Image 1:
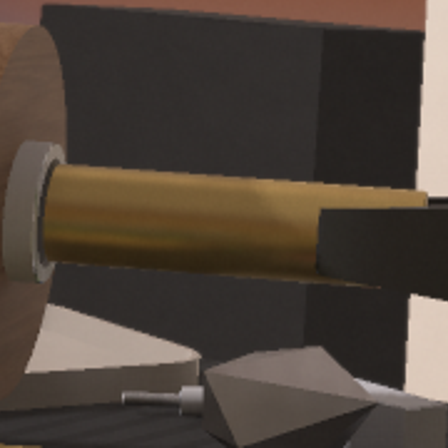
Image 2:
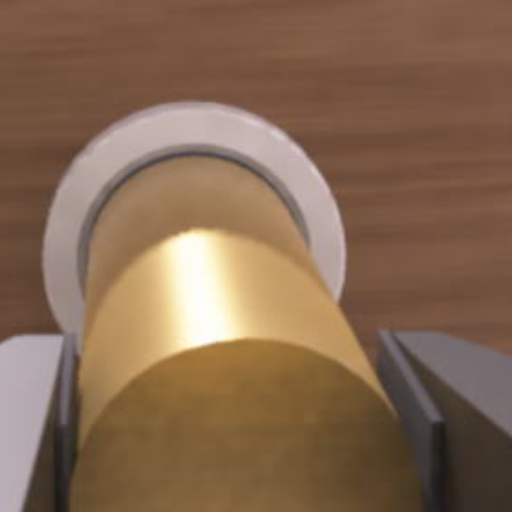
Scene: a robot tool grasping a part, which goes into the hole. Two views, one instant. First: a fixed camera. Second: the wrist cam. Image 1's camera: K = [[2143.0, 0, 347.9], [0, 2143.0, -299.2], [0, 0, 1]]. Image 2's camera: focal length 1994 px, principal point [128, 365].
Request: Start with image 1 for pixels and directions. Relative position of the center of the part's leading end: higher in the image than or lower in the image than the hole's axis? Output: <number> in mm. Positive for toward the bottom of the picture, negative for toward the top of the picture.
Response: 0.0
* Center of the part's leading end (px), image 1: [55, 212]
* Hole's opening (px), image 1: [50, 212]
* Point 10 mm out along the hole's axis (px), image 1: [87, 215]
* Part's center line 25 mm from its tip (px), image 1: [148, 220]
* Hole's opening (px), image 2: [194, 260]
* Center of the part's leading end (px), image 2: [194, 262]
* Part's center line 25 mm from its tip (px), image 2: [203, 304]
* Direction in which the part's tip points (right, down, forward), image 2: [-0.01, -0.23, 0.97]
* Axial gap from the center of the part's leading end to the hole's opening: 1.3 mm
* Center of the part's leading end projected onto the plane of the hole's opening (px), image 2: [194, 260]
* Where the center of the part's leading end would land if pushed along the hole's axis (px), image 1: [50, 212]
